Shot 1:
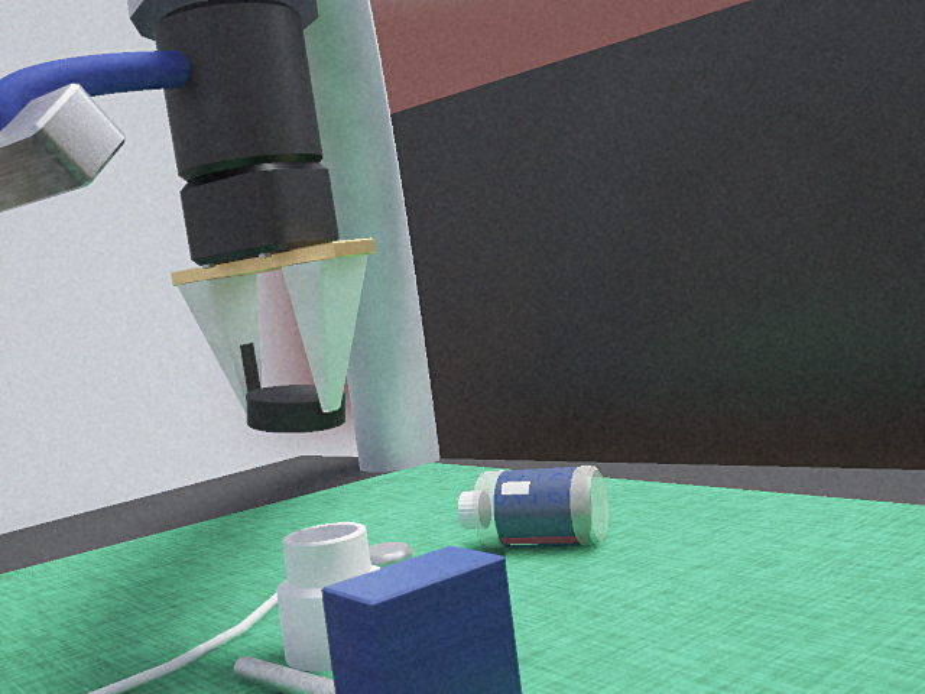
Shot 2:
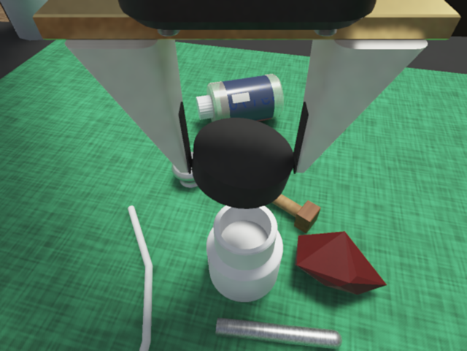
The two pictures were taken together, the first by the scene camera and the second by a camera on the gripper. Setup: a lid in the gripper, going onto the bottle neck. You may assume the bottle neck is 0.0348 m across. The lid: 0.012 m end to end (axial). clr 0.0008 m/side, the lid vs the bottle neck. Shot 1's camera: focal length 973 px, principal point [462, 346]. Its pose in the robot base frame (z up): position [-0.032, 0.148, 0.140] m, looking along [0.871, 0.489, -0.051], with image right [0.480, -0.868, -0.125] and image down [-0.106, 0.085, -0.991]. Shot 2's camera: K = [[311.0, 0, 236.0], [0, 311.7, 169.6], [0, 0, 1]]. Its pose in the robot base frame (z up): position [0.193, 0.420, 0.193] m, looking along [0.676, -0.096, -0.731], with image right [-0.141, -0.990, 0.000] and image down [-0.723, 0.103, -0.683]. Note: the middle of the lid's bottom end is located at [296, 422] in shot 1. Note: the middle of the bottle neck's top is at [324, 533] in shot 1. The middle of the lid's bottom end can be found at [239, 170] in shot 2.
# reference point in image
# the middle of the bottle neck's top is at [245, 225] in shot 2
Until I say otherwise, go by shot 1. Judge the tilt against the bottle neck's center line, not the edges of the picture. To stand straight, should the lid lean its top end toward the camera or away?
away
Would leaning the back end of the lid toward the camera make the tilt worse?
Yes
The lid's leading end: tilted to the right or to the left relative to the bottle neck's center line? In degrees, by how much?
left, 6°
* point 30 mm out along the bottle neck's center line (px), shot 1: [314, 461]
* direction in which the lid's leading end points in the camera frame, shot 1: [0.00, 0.99, 0.14]
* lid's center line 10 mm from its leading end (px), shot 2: [243, 153]
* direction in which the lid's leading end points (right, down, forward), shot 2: [-0.16, 0.68, 0.72]
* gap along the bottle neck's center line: 47 mm
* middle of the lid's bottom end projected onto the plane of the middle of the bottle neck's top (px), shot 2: [239, 231]
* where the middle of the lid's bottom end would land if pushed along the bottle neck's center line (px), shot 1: [312, 535]
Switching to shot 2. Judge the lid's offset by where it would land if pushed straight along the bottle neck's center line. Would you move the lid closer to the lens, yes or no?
No
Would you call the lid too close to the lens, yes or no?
Yes
